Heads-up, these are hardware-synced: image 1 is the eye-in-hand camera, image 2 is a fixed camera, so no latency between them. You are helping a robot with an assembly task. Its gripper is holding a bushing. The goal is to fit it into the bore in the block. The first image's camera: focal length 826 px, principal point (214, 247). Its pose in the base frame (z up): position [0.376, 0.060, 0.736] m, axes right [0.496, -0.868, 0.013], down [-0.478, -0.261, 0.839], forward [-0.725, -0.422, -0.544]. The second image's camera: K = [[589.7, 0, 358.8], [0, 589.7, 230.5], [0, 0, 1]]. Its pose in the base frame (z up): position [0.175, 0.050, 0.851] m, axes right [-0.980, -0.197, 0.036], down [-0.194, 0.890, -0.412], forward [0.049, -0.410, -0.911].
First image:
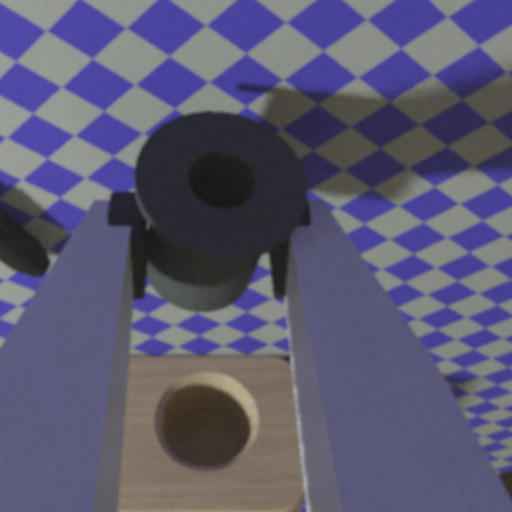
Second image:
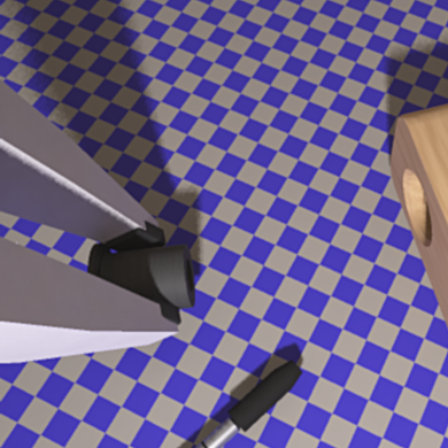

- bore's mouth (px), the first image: (206, 420)
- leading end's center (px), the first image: (198, 262)
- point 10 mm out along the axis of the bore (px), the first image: (206, 407)
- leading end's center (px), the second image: (189, 275)
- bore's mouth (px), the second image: (417, 207)
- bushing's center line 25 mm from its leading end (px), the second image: (119, 284)
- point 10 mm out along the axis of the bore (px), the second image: (393, 214)
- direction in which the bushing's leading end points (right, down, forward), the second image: [0.98, -0.12, 0.14]
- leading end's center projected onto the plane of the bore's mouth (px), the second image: (419, 213)
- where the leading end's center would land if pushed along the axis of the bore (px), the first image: (198, 419)
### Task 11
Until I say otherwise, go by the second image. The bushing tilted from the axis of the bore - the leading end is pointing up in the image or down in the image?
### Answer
down
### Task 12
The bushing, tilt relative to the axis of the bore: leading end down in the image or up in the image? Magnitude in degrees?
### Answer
down, 8 degrees
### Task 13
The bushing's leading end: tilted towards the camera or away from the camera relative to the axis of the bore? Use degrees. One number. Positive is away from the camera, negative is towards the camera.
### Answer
-1
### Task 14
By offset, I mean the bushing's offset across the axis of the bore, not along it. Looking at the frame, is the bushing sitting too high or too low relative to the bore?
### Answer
Too low
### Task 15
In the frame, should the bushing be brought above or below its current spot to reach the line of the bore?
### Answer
Above
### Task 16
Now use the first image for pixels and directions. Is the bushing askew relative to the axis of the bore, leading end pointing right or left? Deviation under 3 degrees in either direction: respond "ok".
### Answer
left
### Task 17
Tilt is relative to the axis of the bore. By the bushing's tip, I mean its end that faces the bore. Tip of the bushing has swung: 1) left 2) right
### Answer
1
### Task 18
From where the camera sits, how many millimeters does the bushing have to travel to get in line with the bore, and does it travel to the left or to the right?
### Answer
2.5 mm, to the right
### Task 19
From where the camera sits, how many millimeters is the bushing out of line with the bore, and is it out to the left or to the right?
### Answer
2.5 mm, to the left
